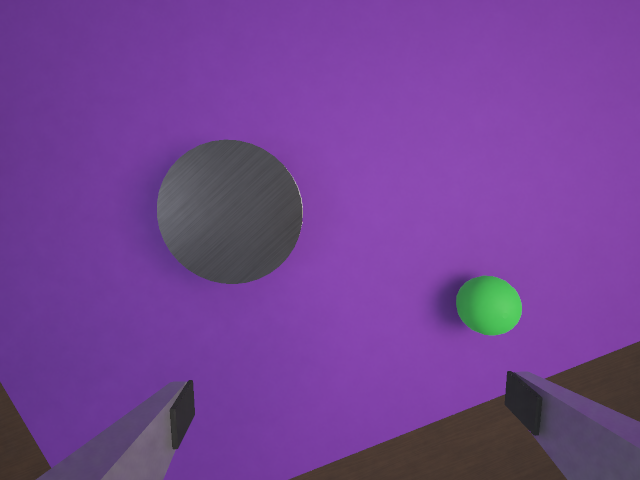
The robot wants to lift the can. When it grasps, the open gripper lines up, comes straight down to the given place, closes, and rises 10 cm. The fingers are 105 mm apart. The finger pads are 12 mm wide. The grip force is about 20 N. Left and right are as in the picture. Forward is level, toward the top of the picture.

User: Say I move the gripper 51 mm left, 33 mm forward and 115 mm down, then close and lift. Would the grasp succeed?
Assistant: Yes

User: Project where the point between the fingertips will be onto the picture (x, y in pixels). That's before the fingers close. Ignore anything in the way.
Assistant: [251, 244]

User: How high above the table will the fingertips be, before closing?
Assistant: 13 mm
